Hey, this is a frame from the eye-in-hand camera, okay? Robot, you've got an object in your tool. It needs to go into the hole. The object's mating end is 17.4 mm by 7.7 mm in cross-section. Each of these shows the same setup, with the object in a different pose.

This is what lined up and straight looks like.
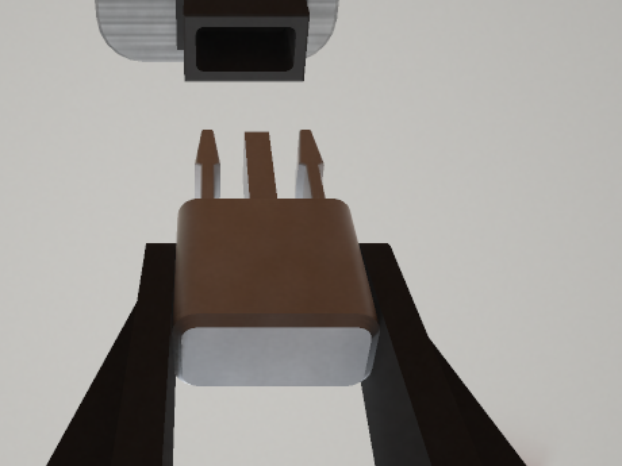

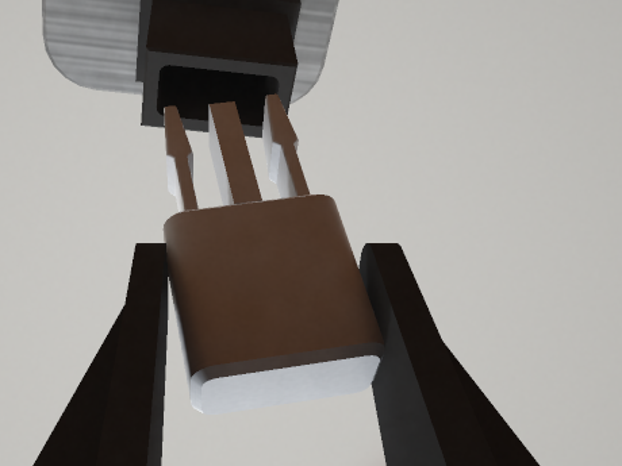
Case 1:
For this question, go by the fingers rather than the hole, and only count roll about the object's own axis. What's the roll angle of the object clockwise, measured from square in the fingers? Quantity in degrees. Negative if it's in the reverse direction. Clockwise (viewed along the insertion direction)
0
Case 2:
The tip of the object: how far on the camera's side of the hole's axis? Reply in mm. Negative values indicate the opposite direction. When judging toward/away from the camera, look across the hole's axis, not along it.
1.7
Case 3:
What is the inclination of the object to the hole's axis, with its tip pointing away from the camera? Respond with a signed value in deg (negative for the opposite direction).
-15
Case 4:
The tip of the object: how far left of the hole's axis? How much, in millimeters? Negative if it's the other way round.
-0.4
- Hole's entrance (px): (217, 96)
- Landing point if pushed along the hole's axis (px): (219, 85)

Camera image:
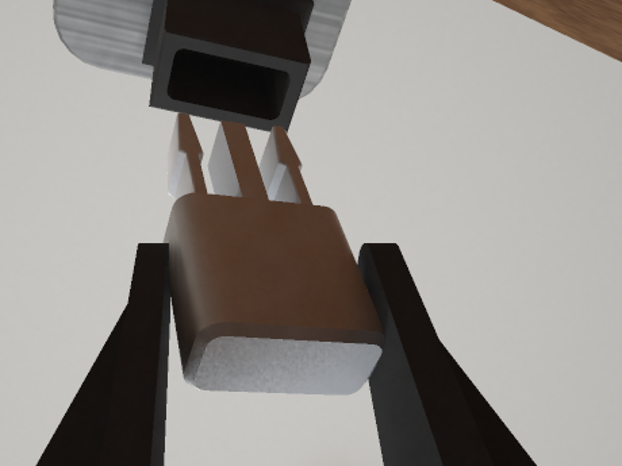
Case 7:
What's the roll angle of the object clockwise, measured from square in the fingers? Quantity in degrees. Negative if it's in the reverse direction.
14
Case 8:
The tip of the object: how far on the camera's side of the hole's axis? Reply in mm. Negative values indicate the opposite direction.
-3.0
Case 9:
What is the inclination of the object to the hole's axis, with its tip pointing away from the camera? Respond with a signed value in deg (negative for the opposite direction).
-6
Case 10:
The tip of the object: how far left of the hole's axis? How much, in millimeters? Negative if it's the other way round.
0.9
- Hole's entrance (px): (228, 85)
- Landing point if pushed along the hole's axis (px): (223, 103)

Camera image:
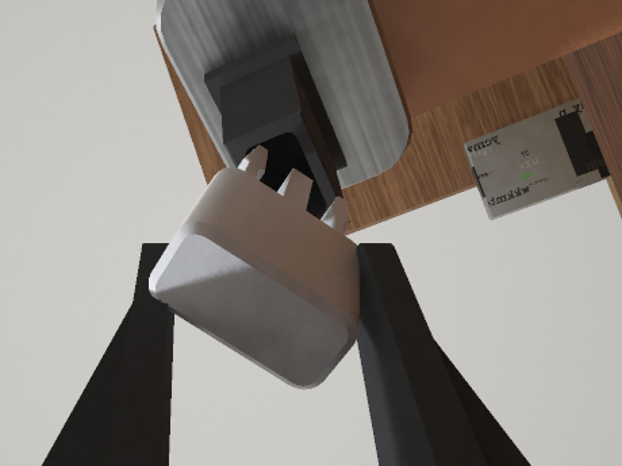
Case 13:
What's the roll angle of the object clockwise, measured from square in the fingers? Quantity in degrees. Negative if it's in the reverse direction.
31
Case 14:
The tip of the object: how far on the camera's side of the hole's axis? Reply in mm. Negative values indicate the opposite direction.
2.4
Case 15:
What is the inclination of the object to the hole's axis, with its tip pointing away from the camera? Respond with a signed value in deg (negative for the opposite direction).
18
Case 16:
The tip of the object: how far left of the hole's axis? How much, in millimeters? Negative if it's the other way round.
0.2
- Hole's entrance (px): (289, 186)
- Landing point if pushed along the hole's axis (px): (285, 173)

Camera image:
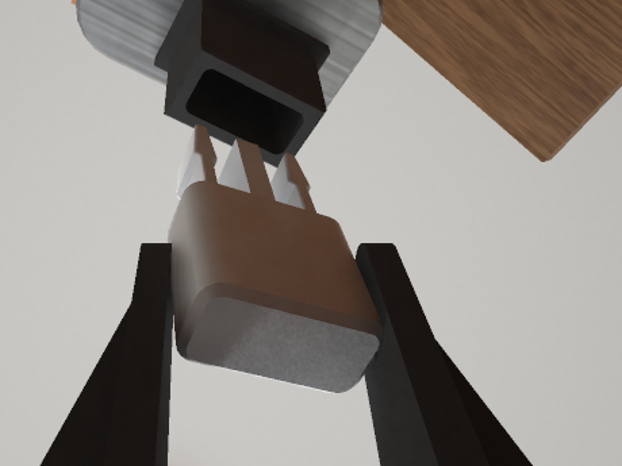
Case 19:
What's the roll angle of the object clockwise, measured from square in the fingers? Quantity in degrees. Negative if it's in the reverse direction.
21
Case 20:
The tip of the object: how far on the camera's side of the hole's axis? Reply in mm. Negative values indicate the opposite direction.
-1.3
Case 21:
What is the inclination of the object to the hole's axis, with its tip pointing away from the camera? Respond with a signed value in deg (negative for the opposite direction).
4
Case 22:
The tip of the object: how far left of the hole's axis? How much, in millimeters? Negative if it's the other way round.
1.7
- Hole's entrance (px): (245, 113)
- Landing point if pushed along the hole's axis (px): (234, 121)

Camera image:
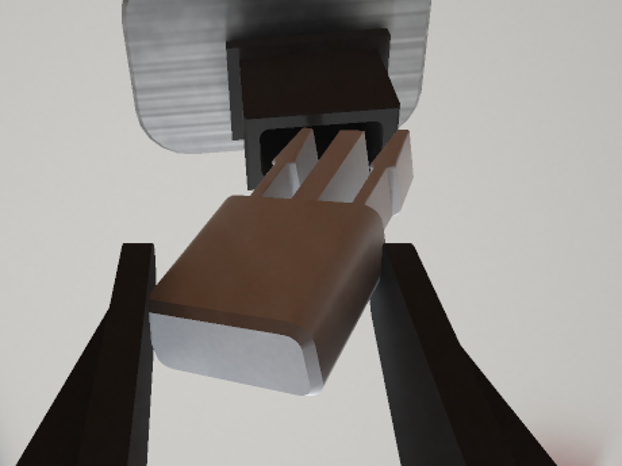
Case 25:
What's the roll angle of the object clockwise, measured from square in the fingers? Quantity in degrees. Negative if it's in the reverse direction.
-16
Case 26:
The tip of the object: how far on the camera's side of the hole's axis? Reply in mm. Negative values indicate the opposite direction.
1.1
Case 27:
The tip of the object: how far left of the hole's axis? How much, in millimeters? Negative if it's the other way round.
-4.8
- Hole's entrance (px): (321, 150)
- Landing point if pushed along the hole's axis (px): (351, 134)

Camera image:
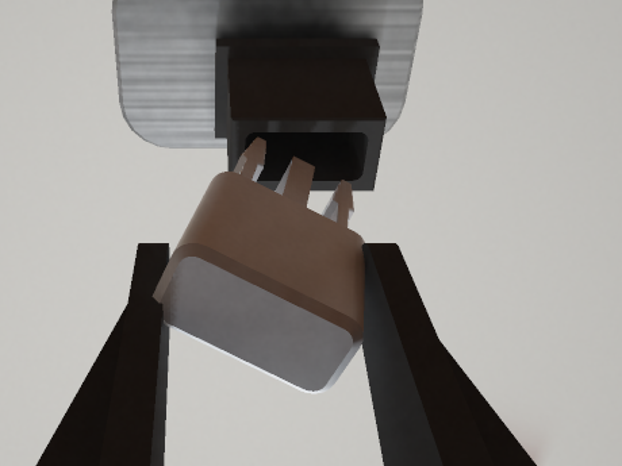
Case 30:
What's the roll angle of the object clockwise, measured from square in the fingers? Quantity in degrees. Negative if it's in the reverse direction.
24
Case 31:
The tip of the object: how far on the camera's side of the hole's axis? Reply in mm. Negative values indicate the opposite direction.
-2.2
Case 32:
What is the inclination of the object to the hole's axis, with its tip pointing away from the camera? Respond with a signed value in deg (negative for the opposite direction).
15
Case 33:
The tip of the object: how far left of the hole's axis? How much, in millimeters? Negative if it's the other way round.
2.4
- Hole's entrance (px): (305, 157)
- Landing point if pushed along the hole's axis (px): (291, 172)

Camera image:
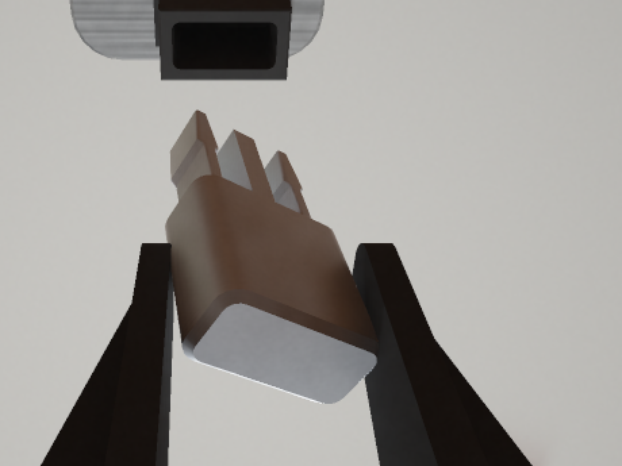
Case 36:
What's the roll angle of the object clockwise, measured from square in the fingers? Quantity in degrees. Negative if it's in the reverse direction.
31
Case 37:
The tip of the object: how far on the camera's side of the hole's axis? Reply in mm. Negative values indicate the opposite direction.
-3.3
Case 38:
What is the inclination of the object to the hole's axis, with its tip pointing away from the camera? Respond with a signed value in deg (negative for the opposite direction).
-1
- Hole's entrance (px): (224, 46)
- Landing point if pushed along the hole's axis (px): (224, 64)
